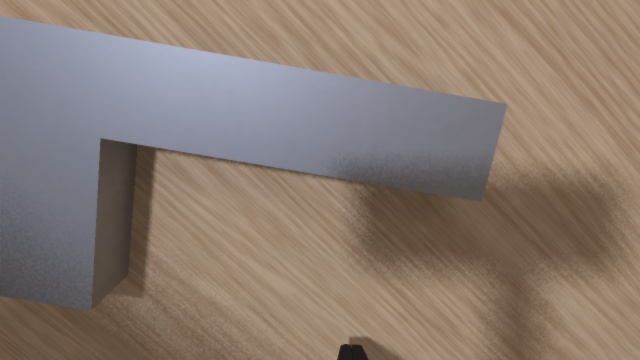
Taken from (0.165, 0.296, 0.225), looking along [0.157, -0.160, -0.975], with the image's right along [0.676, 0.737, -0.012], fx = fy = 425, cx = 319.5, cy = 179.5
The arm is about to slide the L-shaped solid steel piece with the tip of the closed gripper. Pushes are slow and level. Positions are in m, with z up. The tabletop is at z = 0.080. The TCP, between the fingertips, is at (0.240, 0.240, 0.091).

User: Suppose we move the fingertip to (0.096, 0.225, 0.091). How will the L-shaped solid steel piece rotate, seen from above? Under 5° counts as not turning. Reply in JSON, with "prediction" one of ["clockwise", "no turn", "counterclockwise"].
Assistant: {"prediction": "clockwise"}

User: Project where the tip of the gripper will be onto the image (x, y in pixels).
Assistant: (4, 72)

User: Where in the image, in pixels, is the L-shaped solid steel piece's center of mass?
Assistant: (203, 138)

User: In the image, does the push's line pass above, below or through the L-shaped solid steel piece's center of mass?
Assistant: Below it
